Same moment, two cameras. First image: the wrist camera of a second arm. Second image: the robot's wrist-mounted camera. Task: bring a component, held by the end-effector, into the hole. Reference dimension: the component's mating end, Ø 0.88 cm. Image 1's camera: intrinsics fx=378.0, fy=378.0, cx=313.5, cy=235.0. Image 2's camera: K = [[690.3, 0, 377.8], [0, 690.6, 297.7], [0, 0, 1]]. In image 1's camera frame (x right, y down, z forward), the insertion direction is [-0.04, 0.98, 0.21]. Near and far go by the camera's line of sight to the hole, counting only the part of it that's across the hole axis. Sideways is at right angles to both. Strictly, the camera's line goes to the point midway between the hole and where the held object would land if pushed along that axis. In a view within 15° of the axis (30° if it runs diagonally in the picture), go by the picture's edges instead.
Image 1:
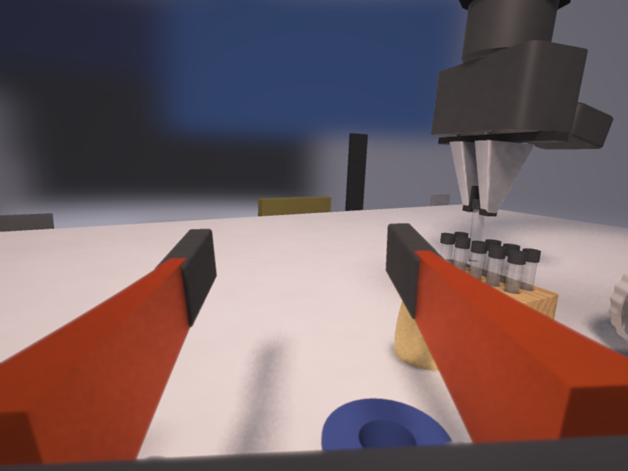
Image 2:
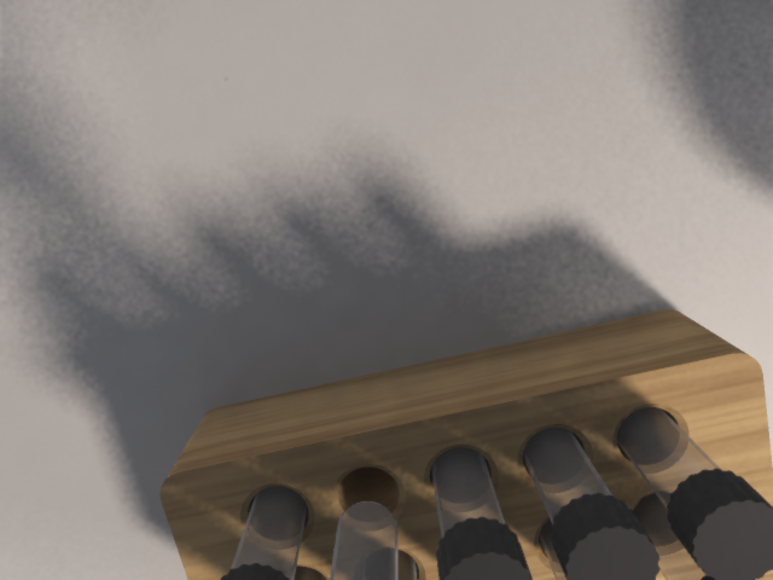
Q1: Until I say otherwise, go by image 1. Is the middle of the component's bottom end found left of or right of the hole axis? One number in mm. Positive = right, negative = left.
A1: 0.0
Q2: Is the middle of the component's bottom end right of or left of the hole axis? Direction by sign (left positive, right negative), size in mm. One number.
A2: 0.0
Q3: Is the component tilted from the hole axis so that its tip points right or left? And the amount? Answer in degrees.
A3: right, 1°
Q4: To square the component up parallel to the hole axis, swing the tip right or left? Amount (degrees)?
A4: left, 1°
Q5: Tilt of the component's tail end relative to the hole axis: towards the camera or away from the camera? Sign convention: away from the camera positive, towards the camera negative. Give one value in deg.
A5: 1
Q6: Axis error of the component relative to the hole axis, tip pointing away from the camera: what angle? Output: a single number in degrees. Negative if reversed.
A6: -1
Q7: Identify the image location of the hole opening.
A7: (472, 270)
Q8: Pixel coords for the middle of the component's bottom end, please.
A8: (473, 260)
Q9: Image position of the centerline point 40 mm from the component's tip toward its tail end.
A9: (479, 209)
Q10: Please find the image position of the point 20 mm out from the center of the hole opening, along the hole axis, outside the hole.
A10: (475, 245)
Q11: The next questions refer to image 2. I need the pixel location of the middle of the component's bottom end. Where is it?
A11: (367, 525)
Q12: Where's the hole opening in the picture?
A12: (368, 498)
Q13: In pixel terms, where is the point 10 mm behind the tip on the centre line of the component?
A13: (364, 568)
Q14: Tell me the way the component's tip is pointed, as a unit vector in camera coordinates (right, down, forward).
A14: [0.02, -0.24, 0.97]
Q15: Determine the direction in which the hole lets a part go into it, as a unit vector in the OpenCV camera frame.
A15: [0.00, -0.24, 0.97]
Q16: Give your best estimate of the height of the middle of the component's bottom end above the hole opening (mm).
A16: 7.6 mm
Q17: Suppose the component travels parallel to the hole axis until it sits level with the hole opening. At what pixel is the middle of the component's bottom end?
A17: (368, 498)
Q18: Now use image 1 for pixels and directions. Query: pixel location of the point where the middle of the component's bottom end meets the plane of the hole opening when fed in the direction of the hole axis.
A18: (472, 270)
